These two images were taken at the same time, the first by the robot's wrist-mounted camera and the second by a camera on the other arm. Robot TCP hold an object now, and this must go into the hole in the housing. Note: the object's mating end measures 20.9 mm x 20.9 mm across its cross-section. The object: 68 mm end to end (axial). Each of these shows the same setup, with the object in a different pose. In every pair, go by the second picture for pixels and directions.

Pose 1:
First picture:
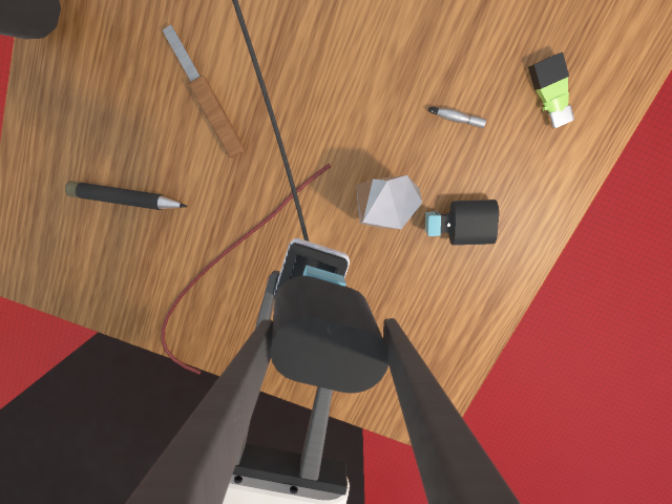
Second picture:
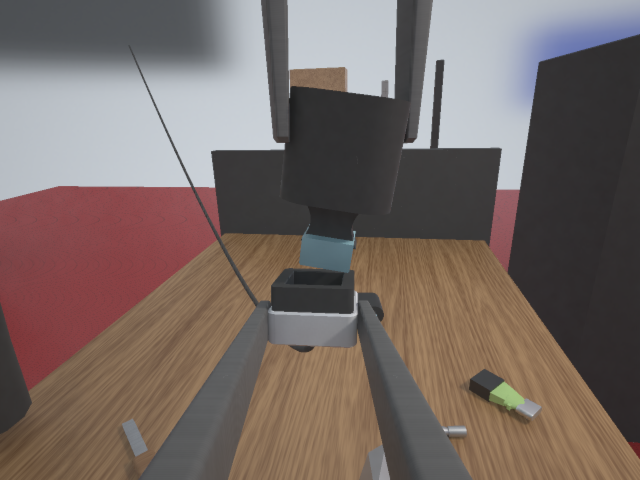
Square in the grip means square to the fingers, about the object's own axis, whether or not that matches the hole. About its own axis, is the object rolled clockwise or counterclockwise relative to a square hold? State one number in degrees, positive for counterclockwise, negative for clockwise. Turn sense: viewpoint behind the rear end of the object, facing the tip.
-20.1
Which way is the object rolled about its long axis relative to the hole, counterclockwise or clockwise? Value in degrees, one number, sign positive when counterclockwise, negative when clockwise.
-1.0
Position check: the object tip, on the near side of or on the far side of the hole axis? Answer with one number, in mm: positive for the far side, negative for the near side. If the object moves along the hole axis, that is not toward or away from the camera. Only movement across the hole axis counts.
-0.9
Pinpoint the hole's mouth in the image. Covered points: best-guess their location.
(316, 277)
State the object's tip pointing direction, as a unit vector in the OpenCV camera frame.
[-0.13, 0.94, 0.31]

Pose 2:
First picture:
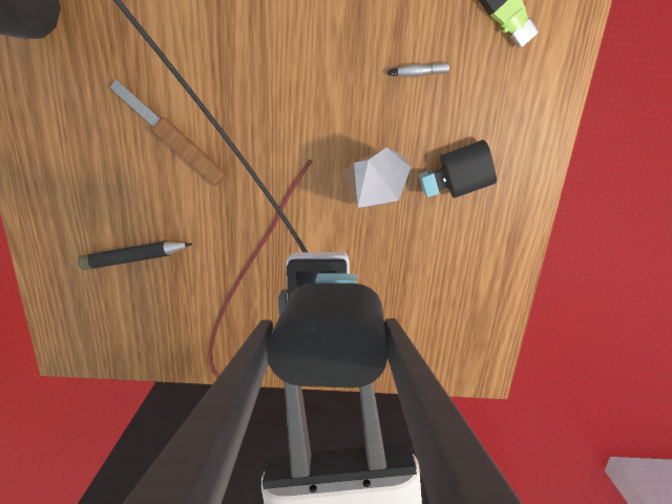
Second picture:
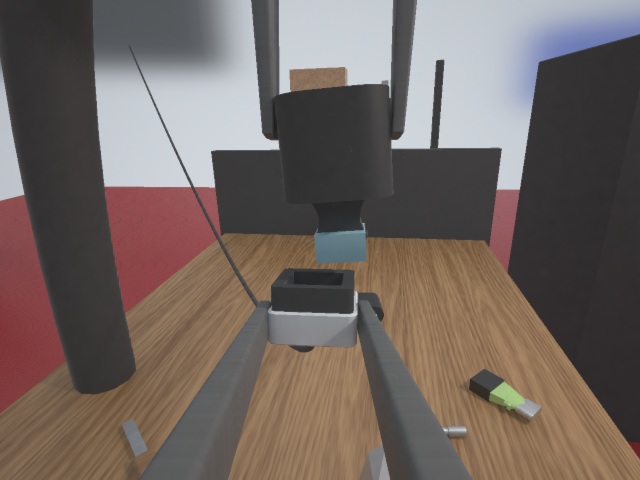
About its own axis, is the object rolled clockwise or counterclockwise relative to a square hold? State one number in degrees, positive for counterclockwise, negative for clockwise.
0.2
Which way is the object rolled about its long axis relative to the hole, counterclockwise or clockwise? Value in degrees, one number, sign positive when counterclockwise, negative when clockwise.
0.0
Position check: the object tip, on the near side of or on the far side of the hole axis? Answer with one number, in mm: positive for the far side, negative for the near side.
1.8
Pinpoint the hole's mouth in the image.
(316, 277)
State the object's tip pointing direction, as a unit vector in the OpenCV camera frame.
[0.08, 0.97, 0.22]

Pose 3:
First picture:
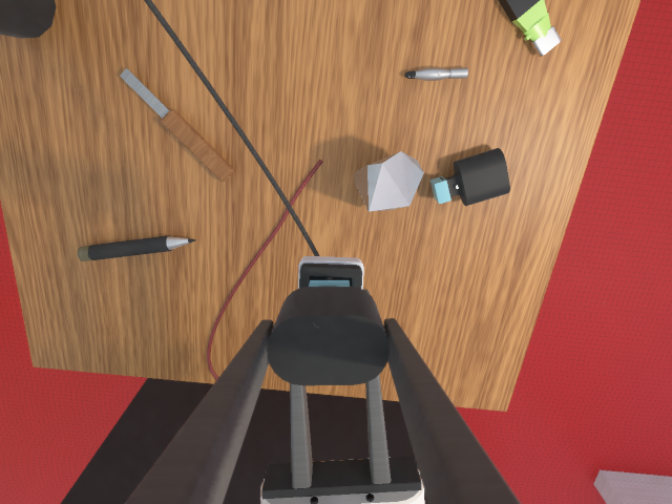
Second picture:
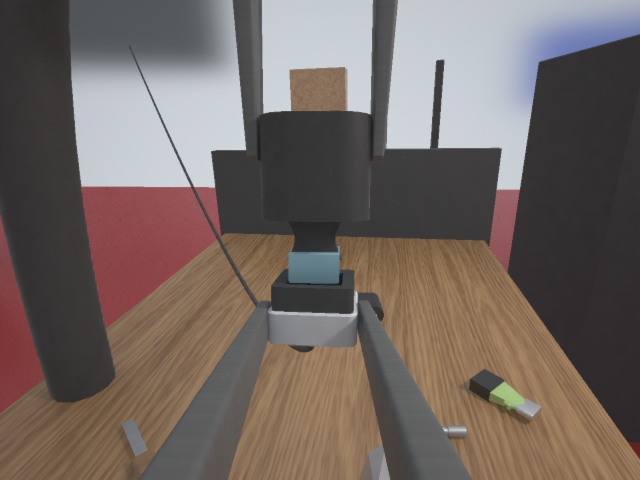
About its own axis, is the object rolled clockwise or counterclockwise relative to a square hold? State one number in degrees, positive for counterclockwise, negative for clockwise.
0.0
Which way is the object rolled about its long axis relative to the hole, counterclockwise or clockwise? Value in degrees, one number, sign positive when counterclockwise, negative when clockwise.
2.7
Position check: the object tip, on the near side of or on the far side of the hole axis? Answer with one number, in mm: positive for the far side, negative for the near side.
-0.2
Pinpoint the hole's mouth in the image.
(316, 277)
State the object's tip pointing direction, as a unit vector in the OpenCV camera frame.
[0.00, 0.99, 0.15]

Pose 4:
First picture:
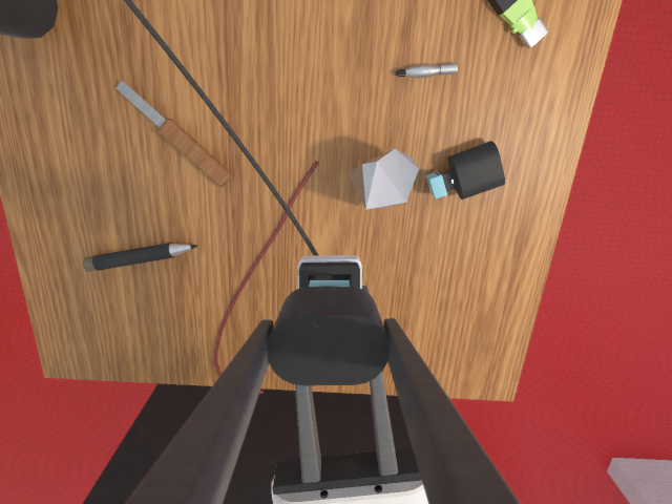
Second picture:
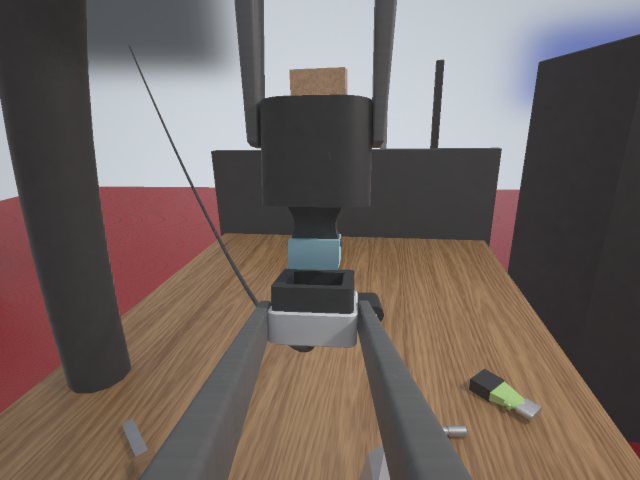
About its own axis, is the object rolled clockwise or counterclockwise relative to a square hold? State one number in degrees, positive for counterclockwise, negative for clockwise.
0.0
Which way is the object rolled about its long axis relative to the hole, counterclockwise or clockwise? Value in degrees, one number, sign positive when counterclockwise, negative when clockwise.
0.0
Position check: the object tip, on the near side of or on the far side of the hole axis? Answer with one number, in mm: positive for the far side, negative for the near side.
0.0
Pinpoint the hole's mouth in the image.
(316, 277)
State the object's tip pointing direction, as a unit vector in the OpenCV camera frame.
[0.00, 0.99, 0.15]
